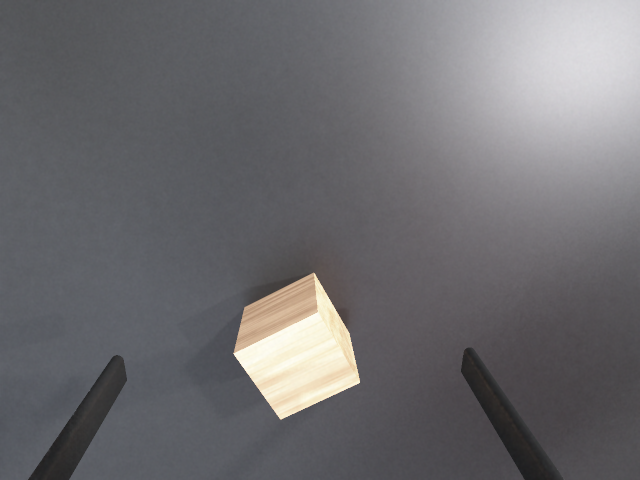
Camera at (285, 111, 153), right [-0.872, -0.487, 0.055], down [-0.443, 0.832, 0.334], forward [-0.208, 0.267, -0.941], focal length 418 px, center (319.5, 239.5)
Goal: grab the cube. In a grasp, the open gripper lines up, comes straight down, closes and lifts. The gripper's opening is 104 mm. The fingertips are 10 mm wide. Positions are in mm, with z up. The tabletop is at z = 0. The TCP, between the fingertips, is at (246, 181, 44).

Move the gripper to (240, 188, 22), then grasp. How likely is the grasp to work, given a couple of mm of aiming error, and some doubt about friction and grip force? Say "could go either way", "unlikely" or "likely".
likely
